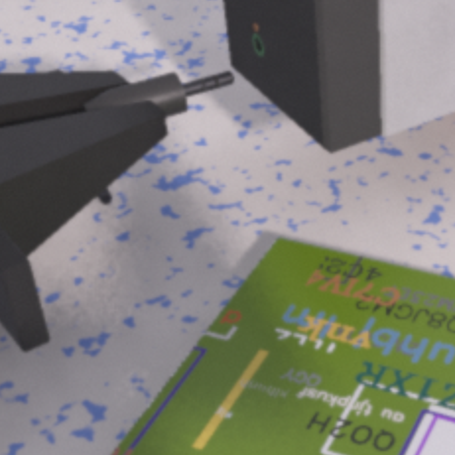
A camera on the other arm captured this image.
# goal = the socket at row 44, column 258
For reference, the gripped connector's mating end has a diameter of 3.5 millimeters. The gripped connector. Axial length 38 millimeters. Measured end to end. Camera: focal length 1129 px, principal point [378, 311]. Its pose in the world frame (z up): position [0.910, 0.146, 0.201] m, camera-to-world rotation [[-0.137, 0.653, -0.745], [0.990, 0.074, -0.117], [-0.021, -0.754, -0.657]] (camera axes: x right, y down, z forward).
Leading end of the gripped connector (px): [232, 76]
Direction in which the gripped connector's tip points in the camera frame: [0.89, -0.33, 0.32]
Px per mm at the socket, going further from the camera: 1.5
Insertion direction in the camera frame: [0.84, -0.37, 0.39]
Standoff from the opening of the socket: 7.0 mm
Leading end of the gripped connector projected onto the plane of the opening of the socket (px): [257, 69]

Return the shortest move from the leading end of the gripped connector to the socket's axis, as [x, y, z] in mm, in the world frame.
[1.5, 1.3, 7.6]

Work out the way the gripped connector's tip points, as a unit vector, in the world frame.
[-0.58, 0.82, 0.02]

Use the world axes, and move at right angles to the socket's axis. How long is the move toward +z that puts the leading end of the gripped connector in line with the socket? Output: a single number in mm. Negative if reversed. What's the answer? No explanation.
7.6

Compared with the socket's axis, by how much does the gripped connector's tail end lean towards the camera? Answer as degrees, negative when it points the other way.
-5

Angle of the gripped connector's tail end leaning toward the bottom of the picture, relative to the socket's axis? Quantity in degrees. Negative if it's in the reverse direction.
-2

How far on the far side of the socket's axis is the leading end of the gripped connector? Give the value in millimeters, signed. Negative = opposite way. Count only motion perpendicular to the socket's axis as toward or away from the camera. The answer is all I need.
5.6
